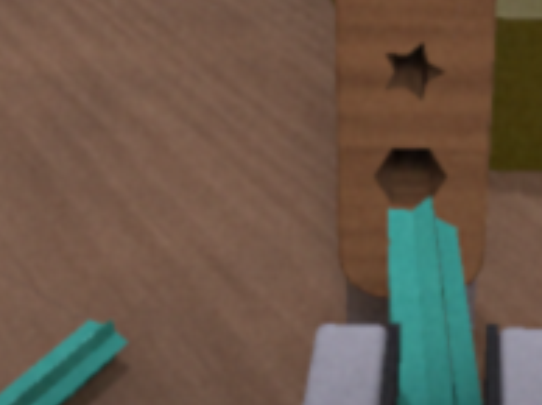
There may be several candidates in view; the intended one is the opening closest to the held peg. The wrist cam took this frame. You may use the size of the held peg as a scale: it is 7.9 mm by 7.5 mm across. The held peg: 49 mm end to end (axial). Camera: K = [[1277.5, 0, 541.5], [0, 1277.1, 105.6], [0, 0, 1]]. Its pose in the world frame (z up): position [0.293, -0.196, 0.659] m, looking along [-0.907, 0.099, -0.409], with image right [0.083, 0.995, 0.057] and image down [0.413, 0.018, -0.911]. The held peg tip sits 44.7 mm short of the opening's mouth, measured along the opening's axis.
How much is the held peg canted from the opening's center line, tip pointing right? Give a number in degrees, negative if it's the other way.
-2

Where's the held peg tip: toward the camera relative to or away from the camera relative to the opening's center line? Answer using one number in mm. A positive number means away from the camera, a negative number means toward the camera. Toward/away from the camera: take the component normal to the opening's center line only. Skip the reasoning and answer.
0

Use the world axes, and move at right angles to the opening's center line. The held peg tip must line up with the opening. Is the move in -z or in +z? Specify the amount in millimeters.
0 mm

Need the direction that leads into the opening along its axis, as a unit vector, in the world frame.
[-1.00, 0.00, 0.00]

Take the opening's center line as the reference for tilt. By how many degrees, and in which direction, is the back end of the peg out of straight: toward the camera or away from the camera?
3°, toward the camera

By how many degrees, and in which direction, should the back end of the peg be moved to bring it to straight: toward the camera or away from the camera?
3°, away from the camera

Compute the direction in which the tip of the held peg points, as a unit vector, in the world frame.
[-1.00, -0.04, -0.06]

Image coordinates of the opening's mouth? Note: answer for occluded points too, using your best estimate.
[412, 71]

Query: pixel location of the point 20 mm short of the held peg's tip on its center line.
[426, 319]

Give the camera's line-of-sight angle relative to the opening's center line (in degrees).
23

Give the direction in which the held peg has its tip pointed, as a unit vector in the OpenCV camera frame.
[-0.13, -0.36, 0.93]

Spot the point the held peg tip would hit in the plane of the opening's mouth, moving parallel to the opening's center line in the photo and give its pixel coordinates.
[419, 70]
